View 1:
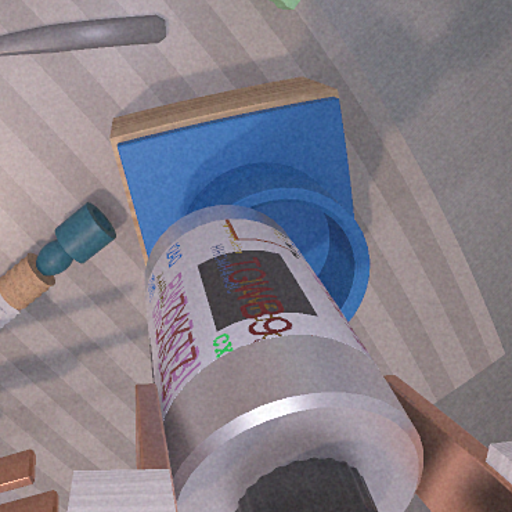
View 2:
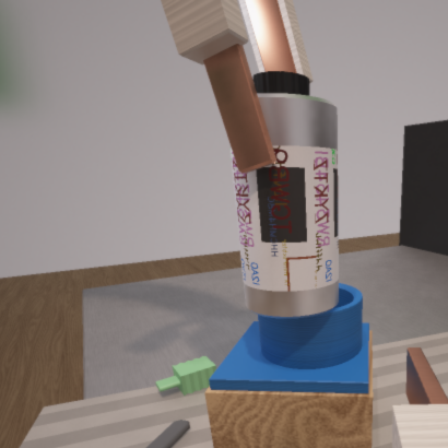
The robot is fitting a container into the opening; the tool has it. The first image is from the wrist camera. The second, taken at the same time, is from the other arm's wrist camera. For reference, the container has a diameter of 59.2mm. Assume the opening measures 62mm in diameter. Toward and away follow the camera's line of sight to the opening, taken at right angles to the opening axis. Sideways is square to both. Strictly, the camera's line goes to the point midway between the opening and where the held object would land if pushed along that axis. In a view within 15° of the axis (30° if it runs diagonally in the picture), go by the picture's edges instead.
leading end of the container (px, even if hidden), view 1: (222, 277)
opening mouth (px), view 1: (282, 280)
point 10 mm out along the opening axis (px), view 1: (288, 291)
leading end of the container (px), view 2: (293, 303)
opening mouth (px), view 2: (310, 295)
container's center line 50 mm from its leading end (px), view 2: (289, 224)
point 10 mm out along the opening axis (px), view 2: (309, 281)
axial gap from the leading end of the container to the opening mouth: 1.5 mm
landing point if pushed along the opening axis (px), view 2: (293, 305)
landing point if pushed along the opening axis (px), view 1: (221, 276)
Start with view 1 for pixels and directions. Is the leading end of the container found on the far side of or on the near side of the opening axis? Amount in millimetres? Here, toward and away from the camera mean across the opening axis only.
near side, 12.2 mm
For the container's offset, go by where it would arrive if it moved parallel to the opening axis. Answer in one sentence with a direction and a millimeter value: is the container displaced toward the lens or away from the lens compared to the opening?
It is displaced 12.2 mm toward the lens.
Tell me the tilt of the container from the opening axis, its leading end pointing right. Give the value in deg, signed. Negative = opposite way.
-1
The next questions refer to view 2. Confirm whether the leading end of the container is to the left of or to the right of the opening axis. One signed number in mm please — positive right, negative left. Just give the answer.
-11.6
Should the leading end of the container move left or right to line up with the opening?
right
